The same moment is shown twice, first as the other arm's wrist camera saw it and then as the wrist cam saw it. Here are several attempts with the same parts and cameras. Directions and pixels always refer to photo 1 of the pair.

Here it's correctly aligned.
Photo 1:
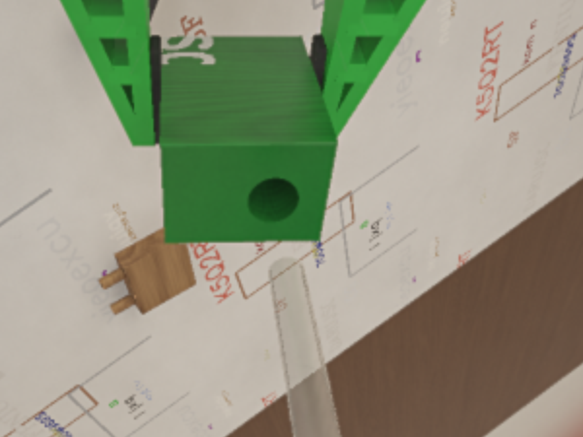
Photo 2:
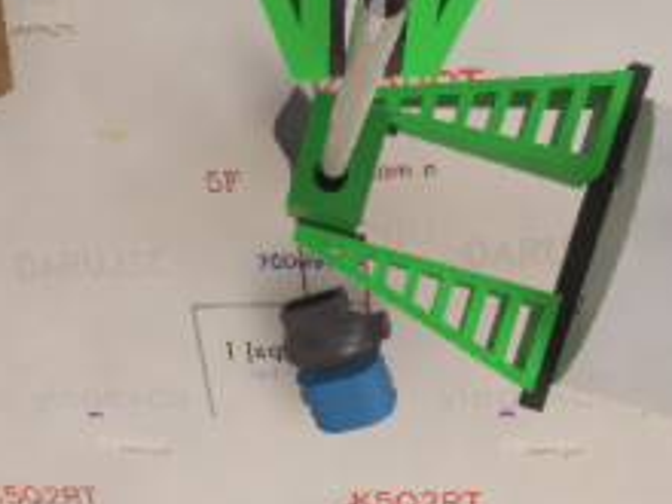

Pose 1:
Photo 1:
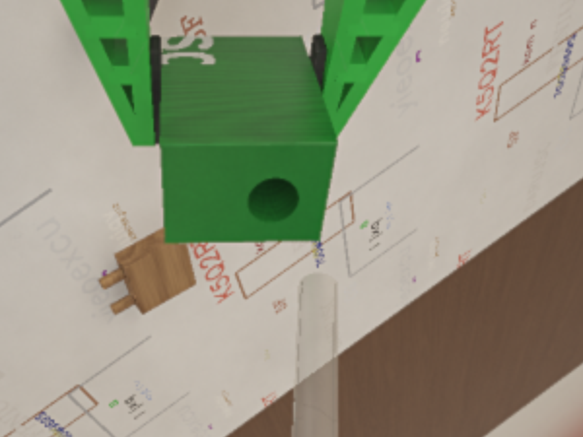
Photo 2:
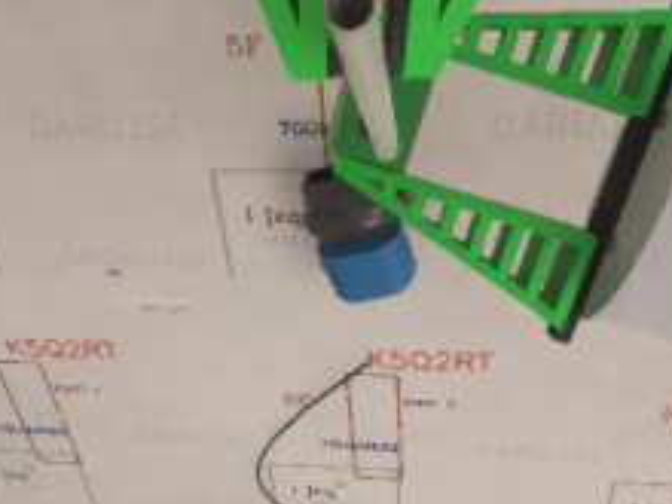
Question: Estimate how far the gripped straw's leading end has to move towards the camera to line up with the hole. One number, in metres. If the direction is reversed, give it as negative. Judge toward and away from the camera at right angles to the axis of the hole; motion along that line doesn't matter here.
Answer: -0.0003
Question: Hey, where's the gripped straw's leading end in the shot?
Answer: [317, 285]

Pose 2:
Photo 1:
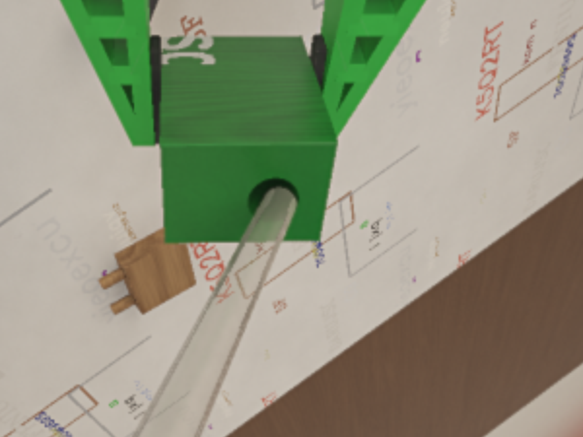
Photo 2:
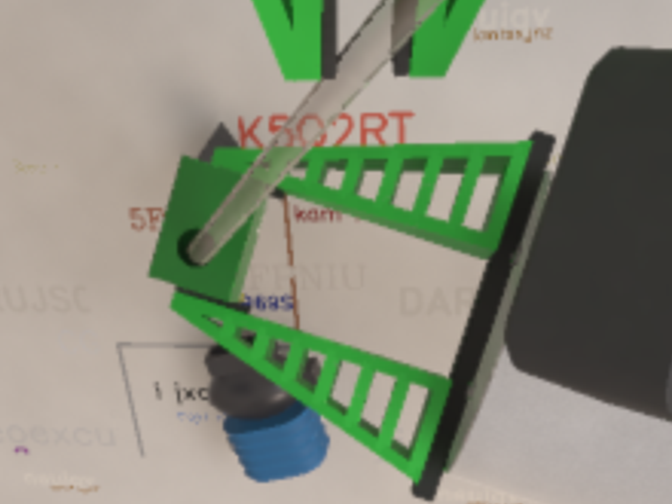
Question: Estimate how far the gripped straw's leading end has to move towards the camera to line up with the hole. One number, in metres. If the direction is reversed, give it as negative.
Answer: -0.0014
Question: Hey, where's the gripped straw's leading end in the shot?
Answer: [279, 204]

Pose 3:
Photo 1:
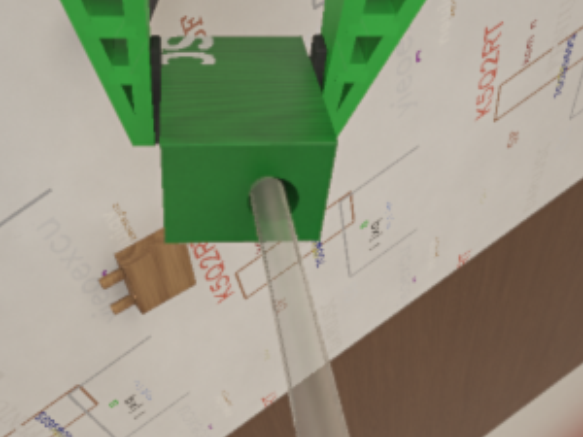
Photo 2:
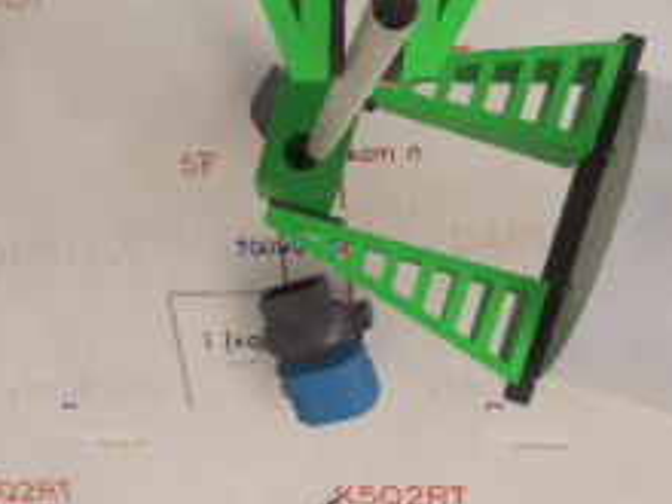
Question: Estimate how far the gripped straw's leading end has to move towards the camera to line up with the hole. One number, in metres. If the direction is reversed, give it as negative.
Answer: -0.0040
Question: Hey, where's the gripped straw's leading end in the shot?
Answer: [266, 192]

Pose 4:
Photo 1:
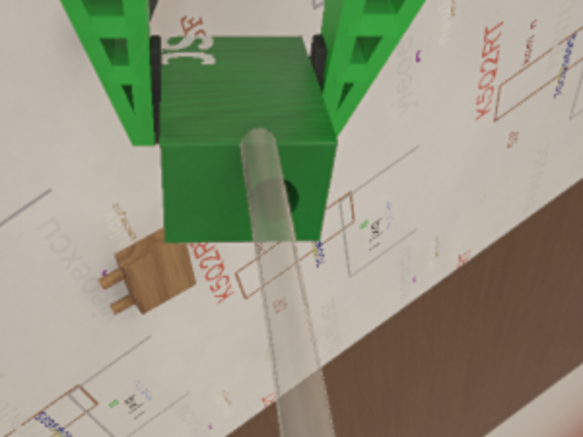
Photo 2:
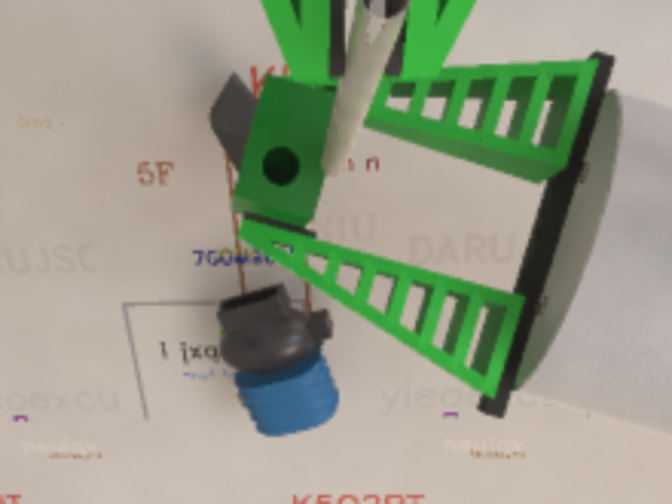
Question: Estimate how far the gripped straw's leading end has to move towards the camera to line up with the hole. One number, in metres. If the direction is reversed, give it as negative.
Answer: -0.0119
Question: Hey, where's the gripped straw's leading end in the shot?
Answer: [257, 144]

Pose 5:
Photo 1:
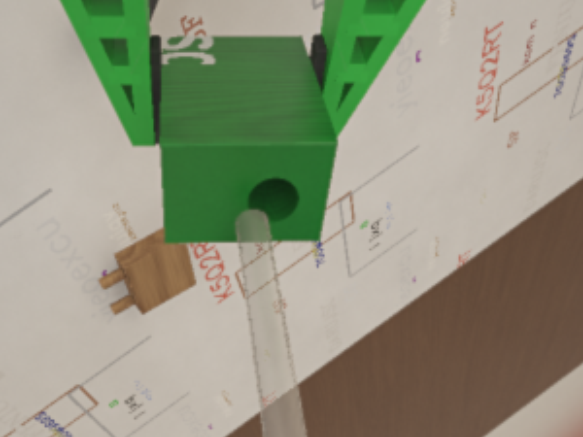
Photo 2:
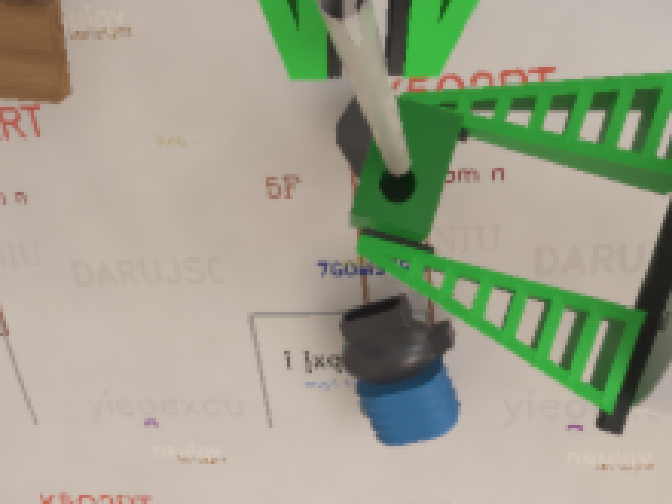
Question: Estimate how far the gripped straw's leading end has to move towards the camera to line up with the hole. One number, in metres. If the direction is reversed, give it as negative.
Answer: 0.0004
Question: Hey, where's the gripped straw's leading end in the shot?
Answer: [251, 222]
